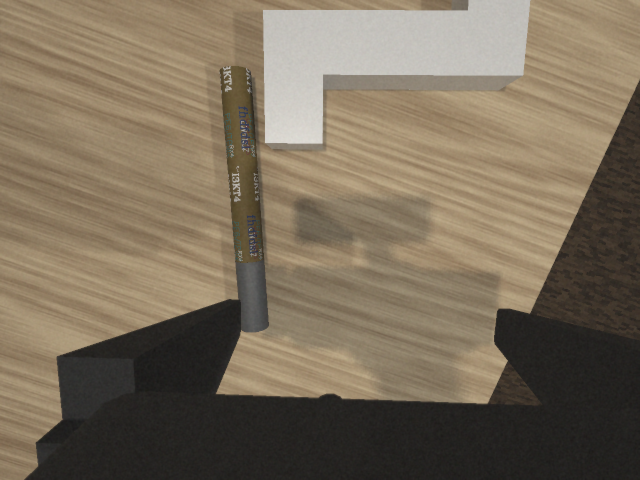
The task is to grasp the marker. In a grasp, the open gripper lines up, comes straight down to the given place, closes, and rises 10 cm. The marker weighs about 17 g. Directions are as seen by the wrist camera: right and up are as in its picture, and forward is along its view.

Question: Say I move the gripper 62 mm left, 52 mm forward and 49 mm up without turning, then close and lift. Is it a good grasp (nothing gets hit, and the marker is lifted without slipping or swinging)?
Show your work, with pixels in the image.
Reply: Open fingertips: [154, 206] and [332, 212]
Their height above the table: 7 mm
Way in: clear.
The fingers overlap it by 9 mm from their tips.
Width at the pads: 16 mm
Once gripped, the pads press on it head-on.
Weight: about 17 g
Center of mass: [245, 207], 2 mm horizontally from the middle of where it's gripped
The pads can hold that.
Answer: Yes
